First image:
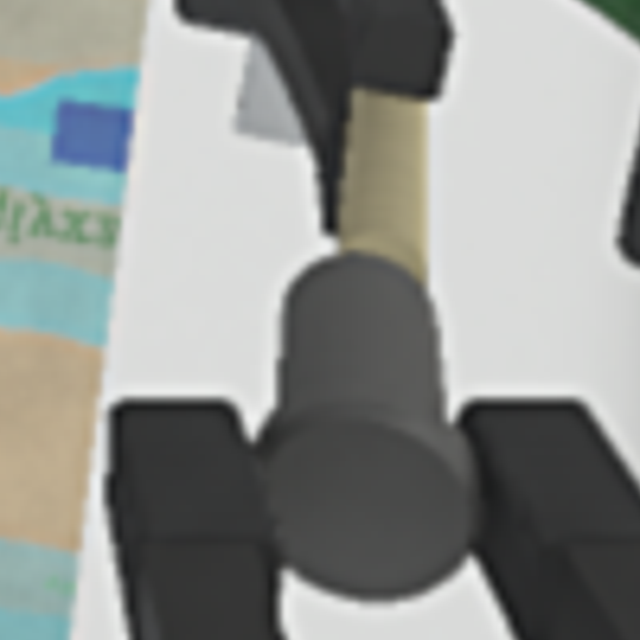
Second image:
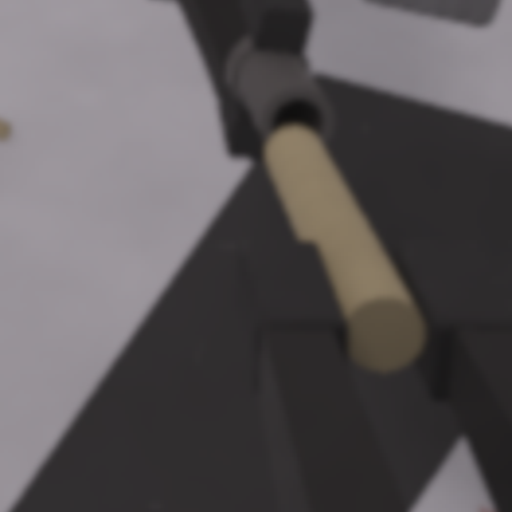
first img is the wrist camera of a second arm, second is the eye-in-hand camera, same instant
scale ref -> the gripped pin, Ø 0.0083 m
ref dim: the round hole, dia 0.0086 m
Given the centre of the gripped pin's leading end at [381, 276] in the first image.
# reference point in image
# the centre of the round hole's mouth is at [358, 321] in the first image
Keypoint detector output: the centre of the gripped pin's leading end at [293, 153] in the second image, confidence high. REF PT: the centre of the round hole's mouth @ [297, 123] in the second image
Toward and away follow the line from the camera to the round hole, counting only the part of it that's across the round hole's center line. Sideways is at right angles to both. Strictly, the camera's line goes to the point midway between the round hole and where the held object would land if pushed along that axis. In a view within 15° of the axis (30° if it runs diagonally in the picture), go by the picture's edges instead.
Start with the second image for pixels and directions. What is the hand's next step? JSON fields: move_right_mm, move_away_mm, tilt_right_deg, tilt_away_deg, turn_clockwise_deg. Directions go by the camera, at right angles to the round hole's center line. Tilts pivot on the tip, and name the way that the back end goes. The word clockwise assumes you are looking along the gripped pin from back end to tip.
{"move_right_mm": 2.8, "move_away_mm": 5.1, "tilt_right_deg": 1, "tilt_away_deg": 4, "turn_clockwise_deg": 0}
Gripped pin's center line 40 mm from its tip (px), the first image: [389, 117]
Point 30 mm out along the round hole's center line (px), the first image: [355, 159]
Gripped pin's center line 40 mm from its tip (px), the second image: [365, 297]
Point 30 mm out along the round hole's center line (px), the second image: [350, 214]
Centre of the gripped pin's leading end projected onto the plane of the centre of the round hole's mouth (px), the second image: [268, 105]
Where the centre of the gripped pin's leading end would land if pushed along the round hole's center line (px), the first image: [386, 385]
